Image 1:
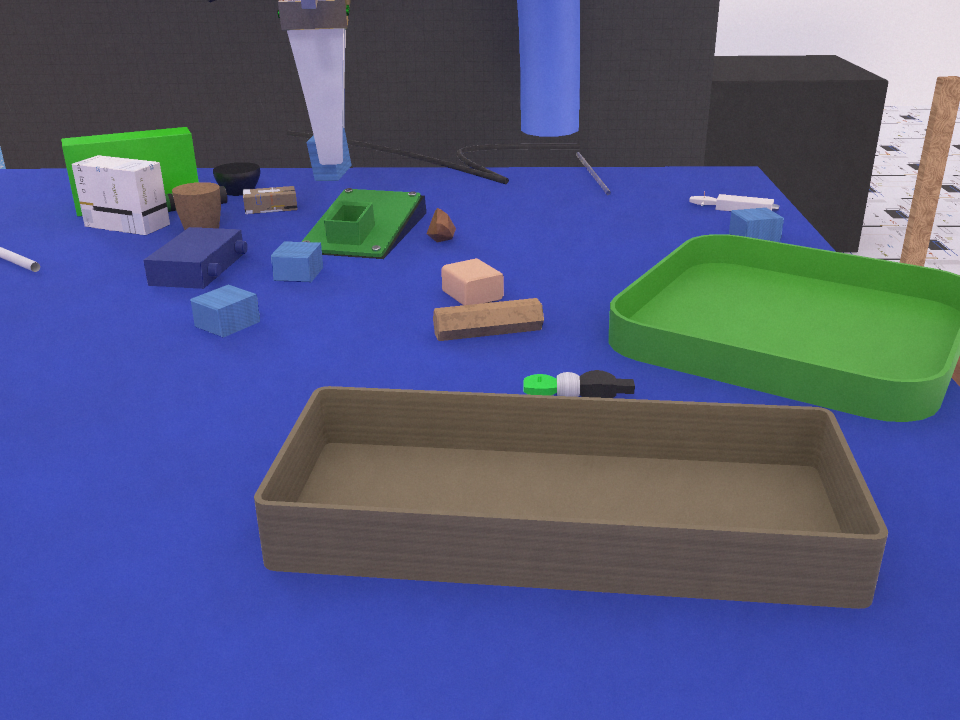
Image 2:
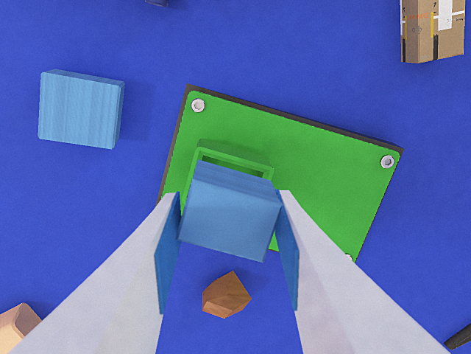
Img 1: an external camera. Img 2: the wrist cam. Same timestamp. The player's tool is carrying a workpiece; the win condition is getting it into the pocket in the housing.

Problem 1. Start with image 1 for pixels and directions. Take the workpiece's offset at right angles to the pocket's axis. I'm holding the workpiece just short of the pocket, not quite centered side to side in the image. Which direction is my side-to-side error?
Leftward.
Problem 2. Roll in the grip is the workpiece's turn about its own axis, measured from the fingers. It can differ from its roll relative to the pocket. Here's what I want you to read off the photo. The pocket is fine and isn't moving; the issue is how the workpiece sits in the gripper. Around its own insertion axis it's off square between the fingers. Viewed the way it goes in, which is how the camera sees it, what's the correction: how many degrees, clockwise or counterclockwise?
18.2 degrees counterclockwise
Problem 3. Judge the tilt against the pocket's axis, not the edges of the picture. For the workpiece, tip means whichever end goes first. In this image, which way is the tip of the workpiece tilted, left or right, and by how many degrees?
Right, 3.1 degrees
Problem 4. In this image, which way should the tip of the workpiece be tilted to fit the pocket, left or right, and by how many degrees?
Left, 3.1 degrees
